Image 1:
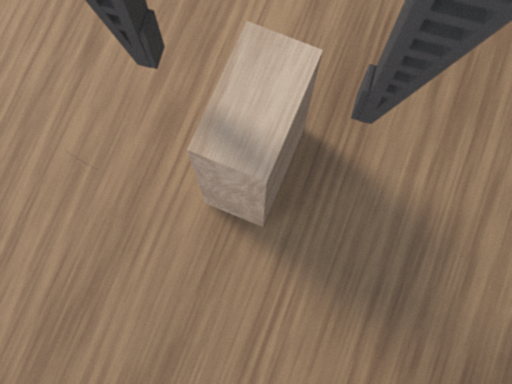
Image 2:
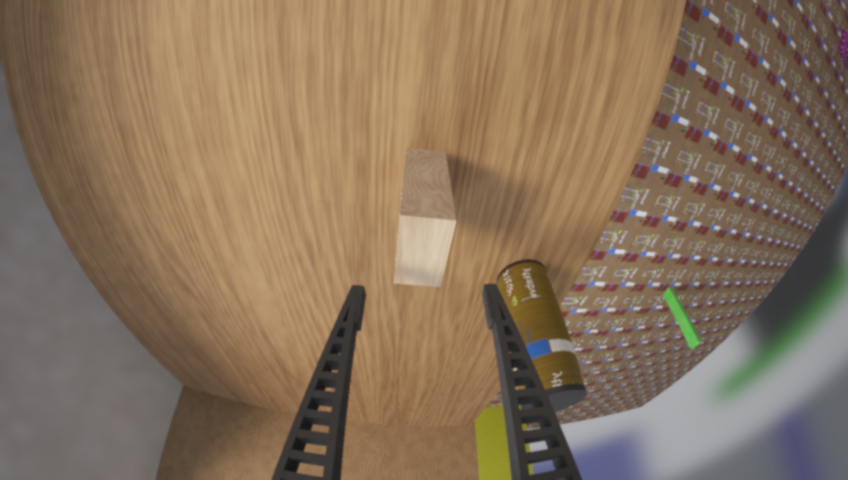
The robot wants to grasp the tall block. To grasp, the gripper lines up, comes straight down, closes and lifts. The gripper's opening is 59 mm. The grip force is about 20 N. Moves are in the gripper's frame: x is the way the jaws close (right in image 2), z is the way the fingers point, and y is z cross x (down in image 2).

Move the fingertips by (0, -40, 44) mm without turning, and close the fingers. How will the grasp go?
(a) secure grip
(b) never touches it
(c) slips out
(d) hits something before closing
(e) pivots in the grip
b

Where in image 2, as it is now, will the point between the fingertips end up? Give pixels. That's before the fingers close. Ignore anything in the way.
(423, 175)

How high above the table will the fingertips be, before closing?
60 mm

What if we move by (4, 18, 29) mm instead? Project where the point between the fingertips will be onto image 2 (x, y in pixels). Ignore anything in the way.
(430, 272)

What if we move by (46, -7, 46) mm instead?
(499, 221)

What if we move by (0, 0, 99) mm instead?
(423, 186)

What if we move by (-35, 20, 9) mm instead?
(363, 300)
